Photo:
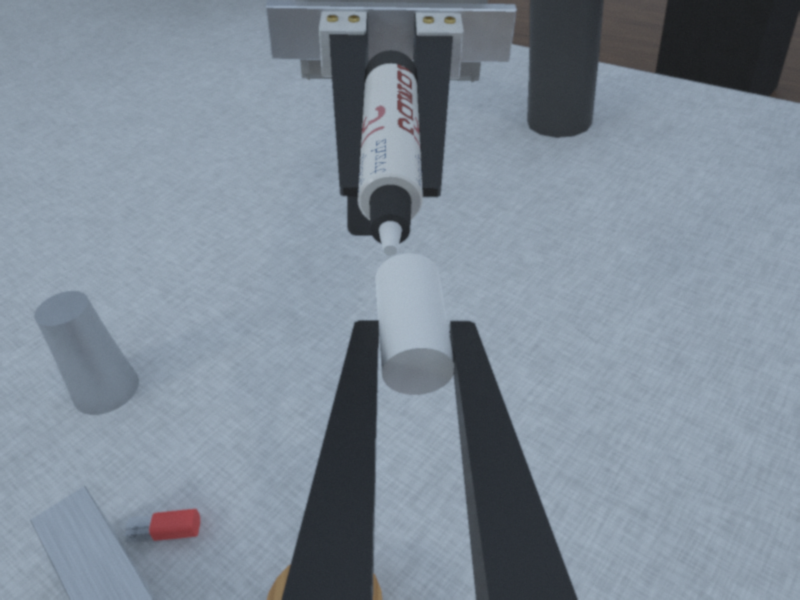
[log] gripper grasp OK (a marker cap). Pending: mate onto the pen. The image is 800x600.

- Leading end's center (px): [407, 276]
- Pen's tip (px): [390, 250]
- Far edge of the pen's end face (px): [390, 255]
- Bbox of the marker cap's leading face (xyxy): [375, 252, 438, 299]
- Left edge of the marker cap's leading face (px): [375, 278]
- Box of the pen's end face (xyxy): [383, 245, 397, 255]
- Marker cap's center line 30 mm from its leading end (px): [417, 369]
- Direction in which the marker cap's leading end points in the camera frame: [-0.07, -0.70, 0.71]
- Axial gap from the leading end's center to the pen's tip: 6.9 mm
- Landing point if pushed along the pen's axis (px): [406, 258]
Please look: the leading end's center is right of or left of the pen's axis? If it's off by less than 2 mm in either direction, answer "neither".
Right
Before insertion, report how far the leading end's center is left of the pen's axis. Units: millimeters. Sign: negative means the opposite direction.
-4.2
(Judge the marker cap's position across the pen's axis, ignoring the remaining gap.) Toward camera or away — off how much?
2.7 mm away from the camera.
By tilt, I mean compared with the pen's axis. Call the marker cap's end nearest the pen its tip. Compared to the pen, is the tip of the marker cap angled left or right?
Left.
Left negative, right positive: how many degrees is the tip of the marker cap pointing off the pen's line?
-4°
